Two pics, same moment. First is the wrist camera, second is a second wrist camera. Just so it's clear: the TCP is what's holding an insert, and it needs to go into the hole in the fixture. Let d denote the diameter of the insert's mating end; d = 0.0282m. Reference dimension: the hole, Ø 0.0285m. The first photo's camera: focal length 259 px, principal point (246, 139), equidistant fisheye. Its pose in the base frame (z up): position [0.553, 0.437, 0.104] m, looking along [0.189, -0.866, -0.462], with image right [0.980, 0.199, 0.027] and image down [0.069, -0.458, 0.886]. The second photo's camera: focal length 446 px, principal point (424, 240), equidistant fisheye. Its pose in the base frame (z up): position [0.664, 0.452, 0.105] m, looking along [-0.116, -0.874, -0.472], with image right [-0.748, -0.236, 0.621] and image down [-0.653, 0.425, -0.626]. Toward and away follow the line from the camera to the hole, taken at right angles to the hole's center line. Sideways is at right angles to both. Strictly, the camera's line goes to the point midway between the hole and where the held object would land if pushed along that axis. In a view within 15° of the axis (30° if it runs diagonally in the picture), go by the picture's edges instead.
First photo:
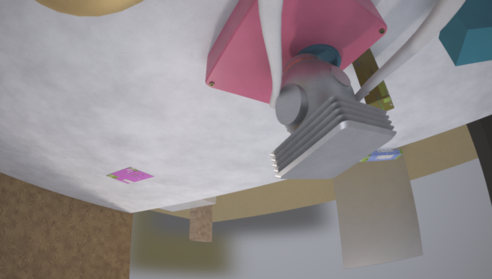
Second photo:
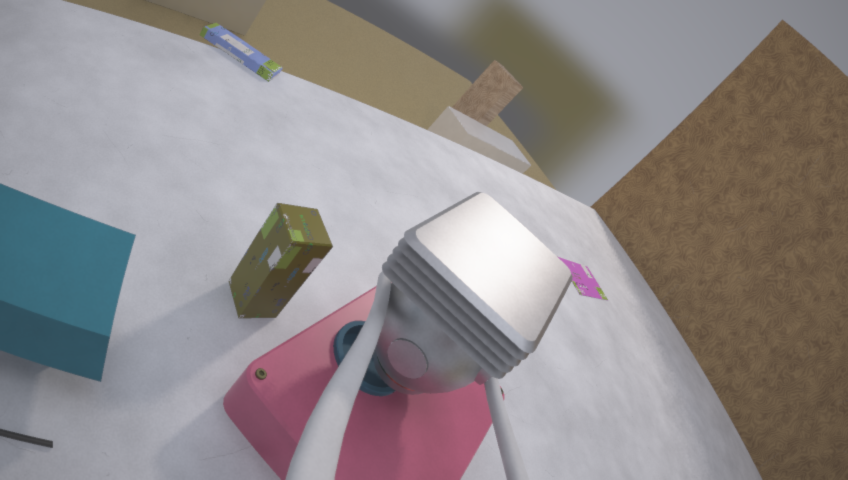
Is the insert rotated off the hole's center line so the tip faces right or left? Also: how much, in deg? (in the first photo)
Left, 9°
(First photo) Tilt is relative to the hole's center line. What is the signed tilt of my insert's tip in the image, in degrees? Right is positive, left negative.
-9°
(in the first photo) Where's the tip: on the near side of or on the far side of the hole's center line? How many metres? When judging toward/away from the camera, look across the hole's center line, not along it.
Near side, 0.0046 m
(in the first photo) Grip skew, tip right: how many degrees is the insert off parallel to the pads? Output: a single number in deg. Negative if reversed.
-11
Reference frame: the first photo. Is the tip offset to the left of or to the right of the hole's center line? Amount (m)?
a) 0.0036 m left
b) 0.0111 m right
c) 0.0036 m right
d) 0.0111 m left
d
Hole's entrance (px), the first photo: (318, 64)
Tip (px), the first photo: (302, 68)
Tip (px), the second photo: (403, 365)
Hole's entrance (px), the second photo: (373, 355)
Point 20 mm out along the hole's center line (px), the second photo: (403, 329)
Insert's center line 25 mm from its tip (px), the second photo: (435, 331)
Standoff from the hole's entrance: 0.0043 m
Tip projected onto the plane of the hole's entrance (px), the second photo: (397, 369)
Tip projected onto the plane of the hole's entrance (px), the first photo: (301, 63)
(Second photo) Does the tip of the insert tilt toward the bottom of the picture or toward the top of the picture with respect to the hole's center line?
Down
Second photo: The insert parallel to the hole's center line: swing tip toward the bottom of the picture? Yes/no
No
